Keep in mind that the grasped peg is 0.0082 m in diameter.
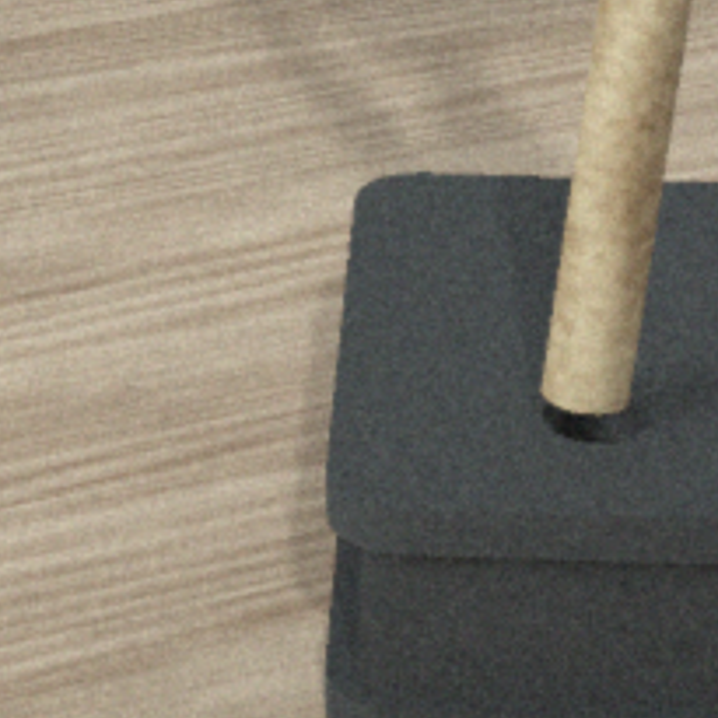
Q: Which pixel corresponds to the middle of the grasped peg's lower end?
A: (585, 394)

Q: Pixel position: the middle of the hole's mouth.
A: (596, 416)

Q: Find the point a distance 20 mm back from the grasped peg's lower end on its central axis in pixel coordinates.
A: (615, 197)

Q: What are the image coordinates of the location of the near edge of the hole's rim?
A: (595, 438)

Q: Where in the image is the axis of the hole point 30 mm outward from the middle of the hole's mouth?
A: (610, 126)

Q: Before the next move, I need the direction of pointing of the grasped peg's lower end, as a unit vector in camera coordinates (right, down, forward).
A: [-0.14, 0.90, 0.42]

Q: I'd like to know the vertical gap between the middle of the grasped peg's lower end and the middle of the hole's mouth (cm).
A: 0.28

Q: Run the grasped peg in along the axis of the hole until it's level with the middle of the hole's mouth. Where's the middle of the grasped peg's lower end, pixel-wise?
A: (583, 420)

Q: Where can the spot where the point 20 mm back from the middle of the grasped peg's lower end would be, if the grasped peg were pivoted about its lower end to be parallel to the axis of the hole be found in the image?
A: (594, 202)

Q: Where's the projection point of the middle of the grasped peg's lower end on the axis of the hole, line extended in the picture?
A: (597, 390)

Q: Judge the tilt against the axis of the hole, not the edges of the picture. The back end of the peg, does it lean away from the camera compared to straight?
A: Yes

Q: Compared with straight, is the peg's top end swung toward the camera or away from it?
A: The top end is swung away from the camera.

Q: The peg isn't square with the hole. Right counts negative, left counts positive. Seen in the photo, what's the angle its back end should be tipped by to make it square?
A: 5.4°

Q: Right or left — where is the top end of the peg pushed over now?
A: It is pushed over to the right.

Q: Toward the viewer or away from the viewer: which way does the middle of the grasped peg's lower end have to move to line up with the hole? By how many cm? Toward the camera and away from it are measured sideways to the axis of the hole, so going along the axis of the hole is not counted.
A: 0.10 cm away
